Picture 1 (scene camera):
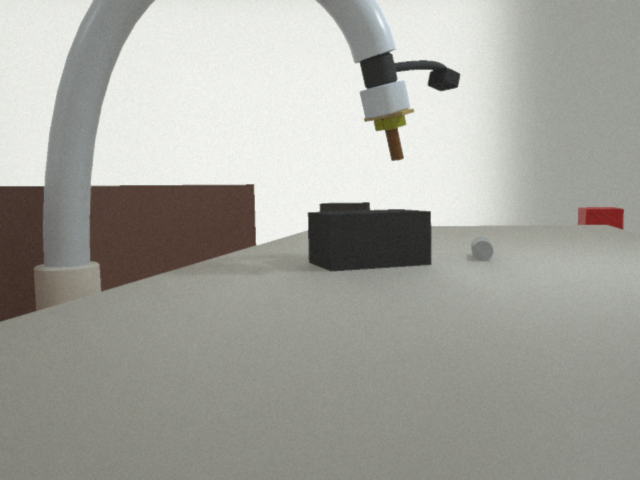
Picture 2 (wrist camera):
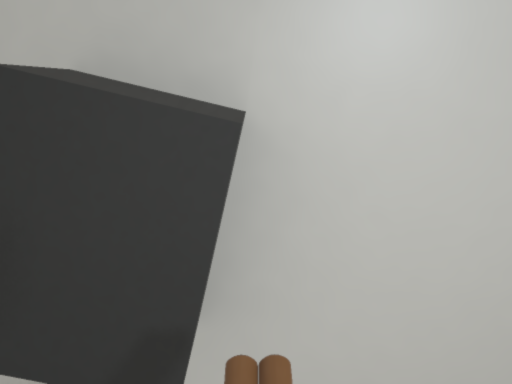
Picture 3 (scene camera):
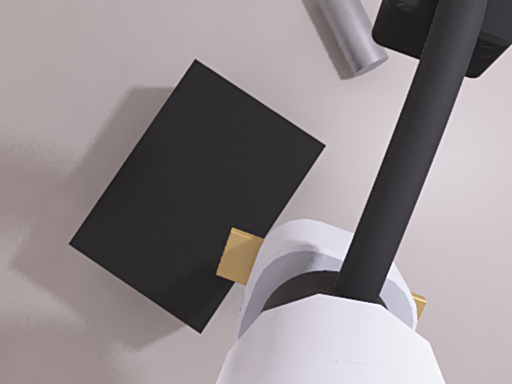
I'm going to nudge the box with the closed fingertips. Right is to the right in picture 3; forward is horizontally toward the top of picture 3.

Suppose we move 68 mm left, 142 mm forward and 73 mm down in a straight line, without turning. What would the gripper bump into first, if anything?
Nothing
